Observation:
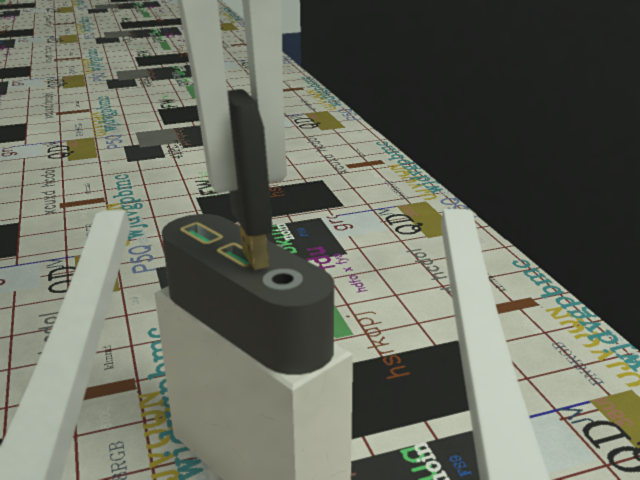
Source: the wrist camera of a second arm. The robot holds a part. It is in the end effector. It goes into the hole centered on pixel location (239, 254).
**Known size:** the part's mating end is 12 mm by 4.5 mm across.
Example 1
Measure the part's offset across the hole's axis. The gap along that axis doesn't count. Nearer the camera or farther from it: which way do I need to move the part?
Farther from it.
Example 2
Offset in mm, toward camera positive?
6 mm
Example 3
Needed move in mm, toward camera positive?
-6 mm
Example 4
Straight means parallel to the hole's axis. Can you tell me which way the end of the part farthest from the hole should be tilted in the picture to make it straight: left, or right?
Right
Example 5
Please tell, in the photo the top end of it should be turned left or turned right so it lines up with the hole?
right
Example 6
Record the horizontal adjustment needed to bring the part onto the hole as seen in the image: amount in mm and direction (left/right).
4 mm left
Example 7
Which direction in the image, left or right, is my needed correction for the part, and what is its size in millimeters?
Left, 4 mm
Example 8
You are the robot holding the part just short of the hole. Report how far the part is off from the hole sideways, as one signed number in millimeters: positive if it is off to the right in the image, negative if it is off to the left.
+4 mm
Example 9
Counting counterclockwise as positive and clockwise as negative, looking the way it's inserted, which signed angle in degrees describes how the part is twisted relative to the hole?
-22.5°
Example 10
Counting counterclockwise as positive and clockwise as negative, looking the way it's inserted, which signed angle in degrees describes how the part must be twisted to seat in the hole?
22.5°
